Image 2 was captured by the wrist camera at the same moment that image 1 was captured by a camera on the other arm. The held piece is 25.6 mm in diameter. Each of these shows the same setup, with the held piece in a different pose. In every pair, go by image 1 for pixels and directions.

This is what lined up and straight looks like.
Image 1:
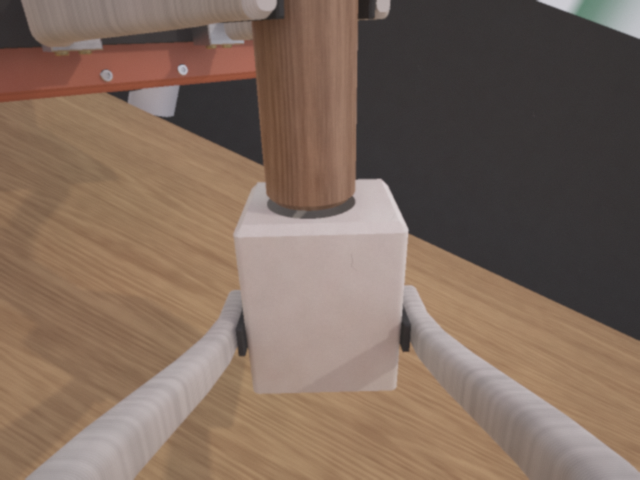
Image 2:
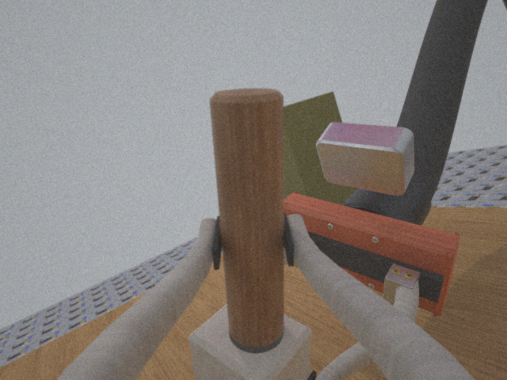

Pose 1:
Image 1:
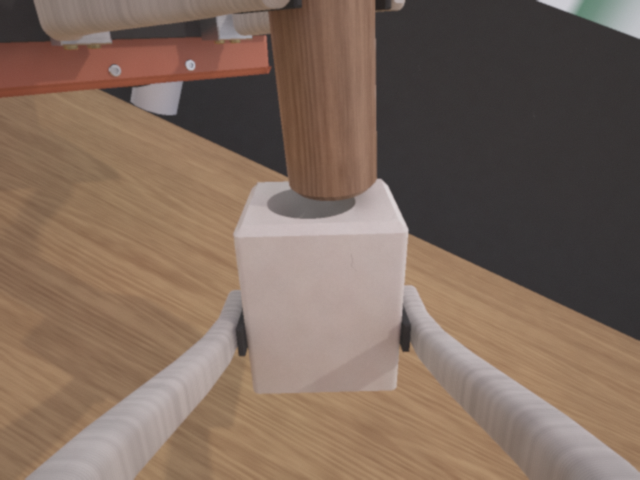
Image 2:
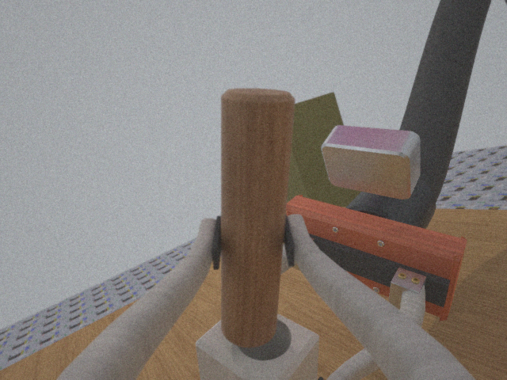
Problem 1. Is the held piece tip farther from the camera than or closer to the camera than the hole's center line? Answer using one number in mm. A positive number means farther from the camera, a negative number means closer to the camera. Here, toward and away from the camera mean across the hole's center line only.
3
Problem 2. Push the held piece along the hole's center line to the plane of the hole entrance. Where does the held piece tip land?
(333, 197)

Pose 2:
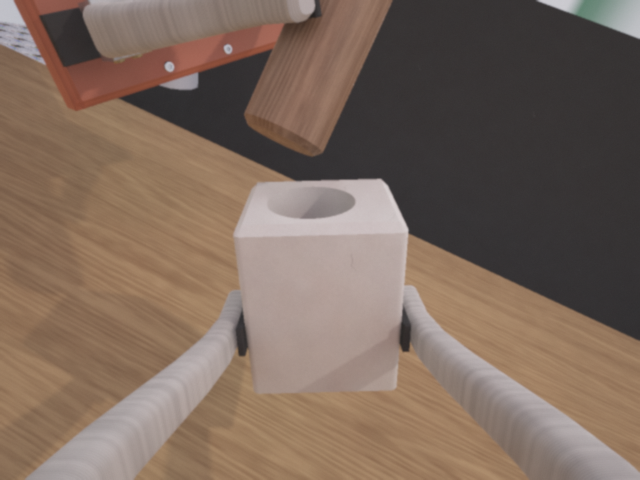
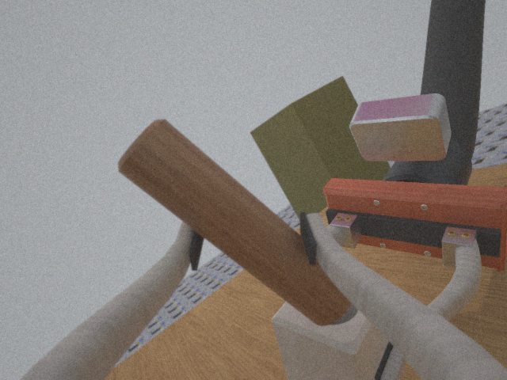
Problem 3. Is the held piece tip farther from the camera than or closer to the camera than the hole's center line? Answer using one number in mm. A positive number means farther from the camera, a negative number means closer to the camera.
12
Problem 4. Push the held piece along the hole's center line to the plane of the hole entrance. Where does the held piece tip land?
(284, 188)

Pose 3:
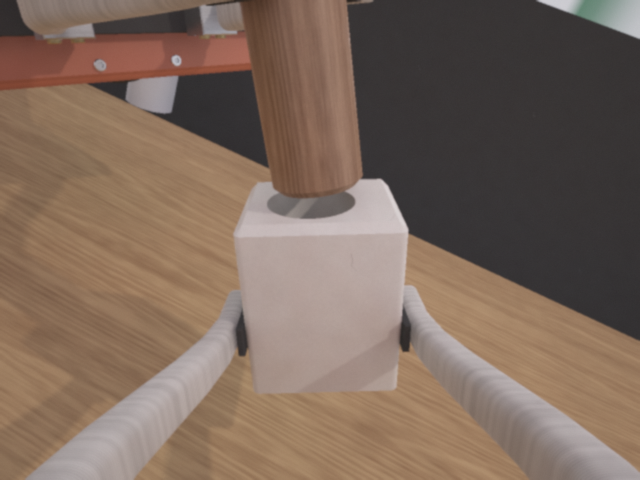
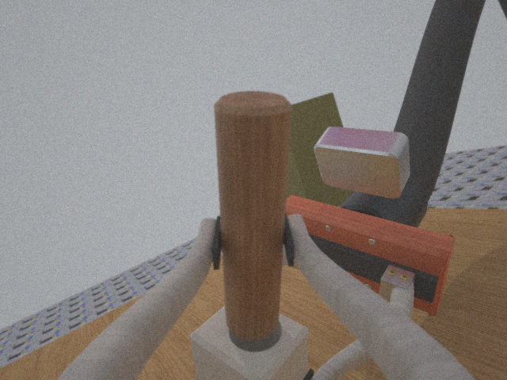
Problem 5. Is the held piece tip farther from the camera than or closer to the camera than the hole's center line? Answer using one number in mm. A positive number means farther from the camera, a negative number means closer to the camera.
-1
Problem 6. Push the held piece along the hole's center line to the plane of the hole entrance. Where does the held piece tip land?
(318, 201)
